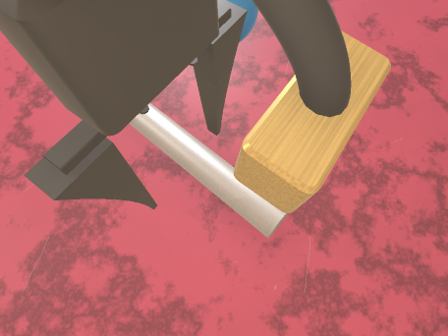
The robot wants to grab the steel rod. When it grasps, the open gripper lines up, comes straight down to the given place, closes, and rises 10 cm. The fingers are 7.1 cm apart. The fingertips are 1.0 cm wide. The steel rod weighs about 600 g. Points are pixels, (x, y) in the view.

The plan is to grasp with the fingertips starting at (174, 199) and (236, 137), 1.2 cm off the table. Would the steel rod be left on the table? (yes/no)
no
